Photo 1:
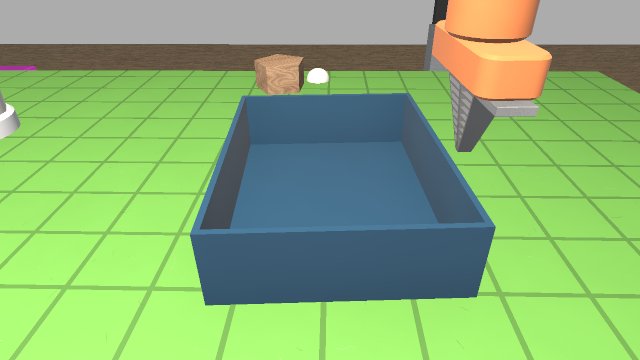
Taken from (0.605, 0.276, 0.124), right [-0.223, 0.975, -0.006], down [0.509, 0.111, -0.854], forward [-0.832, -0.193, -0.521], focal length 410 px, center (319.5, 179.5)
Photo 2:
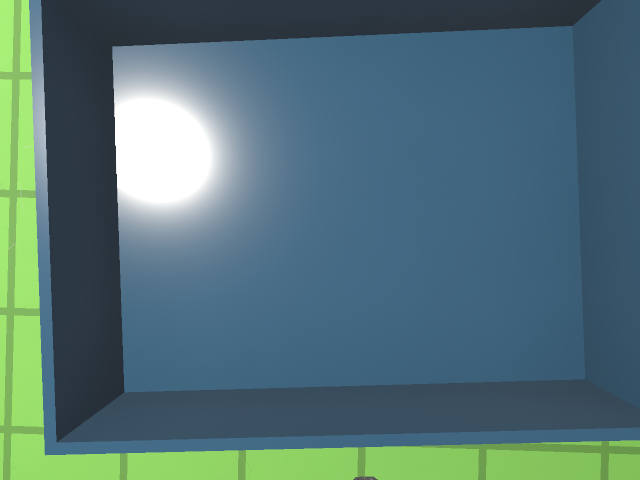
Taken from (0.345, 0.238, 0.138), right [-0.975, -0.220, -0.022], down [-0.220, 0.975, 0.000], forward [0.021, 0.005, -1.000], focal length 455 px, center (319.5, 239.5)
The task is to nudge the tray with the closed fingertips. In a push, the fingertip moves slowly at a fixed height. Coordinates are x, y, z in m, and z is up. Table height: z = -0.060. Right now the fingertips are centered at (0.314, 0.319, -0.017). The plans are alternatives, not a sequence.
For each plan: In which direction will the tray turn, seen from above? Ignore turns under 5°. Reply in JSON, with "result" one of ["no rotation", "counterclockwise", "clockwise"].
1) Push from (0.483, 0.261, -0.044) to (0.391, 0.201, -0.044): {"result": "clockwise"}
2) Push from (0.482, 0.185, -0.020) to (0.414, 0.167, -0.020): {"result": "clockwise"}
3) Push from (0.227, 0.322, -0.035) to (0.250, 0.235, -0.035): {"result": "counterclockwise"}
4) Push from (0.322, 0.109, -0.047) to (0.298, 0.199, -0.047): {"result": "clockwise"}
